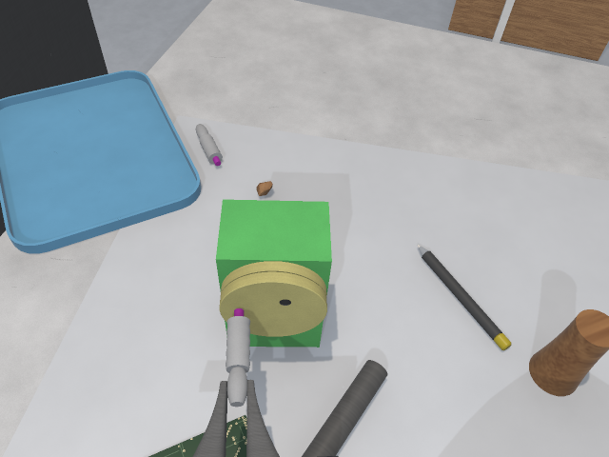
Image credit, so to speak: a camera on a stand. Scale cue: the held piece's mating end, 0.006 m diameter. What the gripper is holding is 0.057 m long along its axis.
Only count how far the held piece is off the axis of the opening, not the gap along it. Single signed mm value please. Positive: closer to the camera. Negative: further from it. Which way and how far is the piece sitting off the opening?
-8.6

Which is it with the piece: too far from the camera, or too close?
Too far from the camera, 8.6 mm.

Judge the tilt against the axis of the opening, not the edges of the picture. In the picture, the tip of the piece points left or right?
left

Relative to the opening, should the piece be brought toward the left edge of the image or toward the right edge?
It should be brought toward the right edge.

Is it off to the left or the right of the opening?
left
